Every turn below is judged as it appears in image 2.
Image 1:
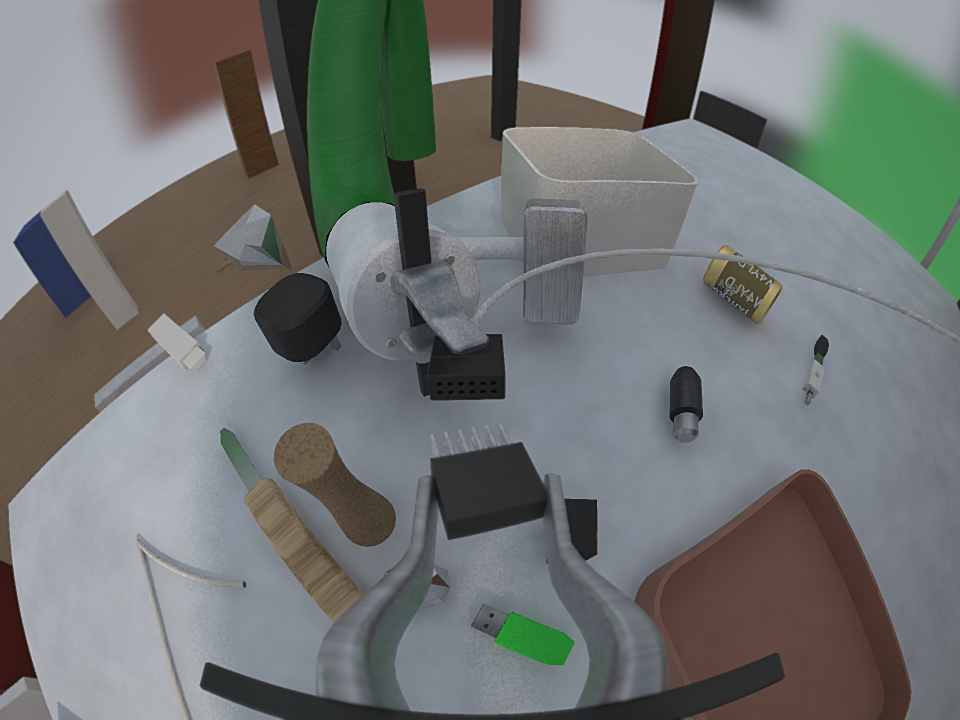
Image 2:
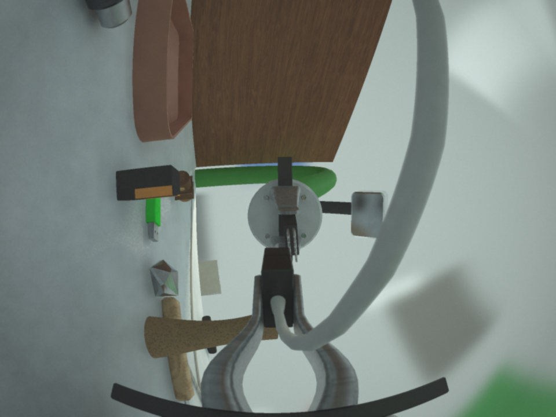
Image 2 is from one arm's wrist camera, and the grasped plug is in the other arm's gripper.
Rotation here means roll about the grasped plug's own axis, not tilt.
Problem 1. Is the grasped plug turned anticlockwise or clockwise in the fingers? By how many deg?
5° anticlockwise
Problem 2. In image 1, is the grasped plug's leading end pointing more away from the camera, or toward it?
Away
